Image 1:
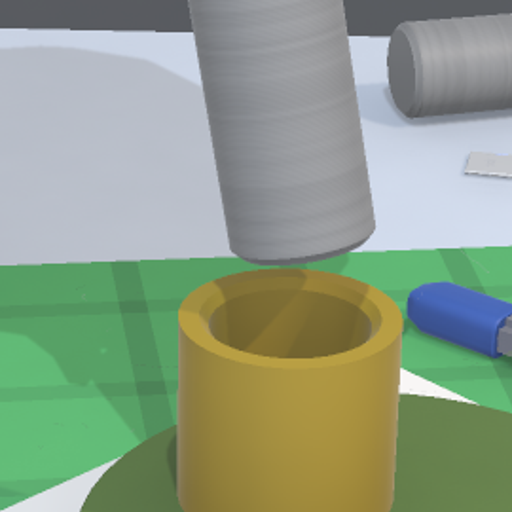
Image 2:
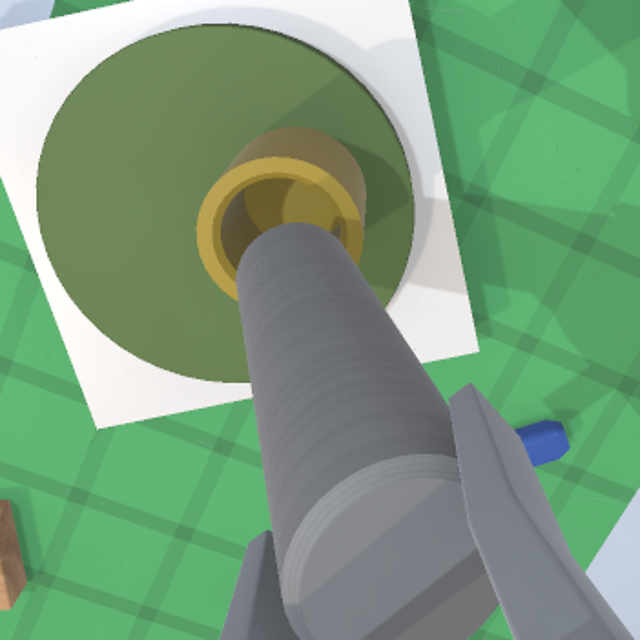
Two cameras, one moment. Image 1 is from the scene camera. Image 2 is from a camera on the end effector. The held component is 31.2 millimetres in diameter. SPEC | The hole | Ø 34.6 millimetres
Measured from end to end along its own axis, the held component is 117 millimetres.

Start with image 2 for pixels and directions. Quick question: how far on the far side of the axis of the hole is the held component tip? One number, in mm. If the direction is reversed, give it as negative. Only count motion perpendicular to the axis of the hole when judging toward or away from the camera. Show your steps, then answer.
Image 2: tip at (294, 276), hole at (280, 237)
Image 1: tip at (304, 245), hole at (290, 316)
Let g be the gap along the axis, d the offset away from image 2's camera, and s the offset to the right in image 2
s ≈ 7.2 mm
In image 2 it looks 8.3 mm out along the axis: 0.36 g + 0.93 d - 0.04 s = 8.3
In image 1 it looks 15.0 mm out along the axis: 0.9 g + 0.11 d + 0.43 s = 15.0
Solving: g = 12.7 mm, d = 4.3 mm
=> 4.3

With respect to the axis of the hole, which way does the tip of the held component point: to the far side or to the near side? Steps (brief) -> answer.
Tip at (294, 276)
50 mm back along its center line: (323, 352)
If it were straight, that would be at (267, 369)
The difference has a component of 29.3 px to the near side
At about 4.32 px/mm, that's 29.3 / 4.32 = 6.8 mm
Its back end leans asin(6.8 / 50) = 8° that way, so its tip points to the far side
=> far side

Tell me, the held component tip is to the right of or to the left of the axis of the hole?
right

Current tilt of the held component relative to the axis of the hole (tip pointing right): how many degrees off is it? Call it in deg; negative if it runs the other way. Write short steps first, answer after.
Tip at (294, 276)
50 mm back along its center line: (323, 352)
If it were straight, that would be at (267, 369)
The difference has a component of 47.7 px right
At about 4.81 px/mm, that's 47.7 / 4.81 = 9.9 mm
Its back end leans asin(9.9 / 50) = 11° that way, so its tip points left
=> -11

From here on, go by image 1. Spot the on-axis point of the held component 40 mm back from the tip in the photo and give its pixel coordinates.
(274, 59)

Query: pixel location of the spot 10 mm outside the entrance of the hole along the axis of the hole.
(291, 273)

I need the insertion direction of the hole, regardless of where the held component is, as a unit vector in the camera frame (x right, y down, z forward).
[-0.04, 0.87, 0.49]

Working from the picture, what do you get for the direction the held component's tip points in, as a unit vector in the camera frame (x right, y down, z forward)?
[0.15, 0.93, 0.34]

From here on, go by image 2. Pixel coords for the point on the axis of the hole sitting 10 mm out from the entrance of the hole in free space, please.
(275, 250)

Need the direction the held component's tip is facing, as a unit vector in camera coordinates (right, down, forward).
[-0.26, -0.22, 0.94]

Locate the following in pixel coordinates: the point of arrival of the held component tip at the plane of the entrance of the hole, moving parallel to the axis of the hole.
(299, 259)

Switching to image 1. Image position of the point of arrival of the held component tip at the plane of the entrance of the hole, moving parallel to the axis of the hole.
(302, 300)
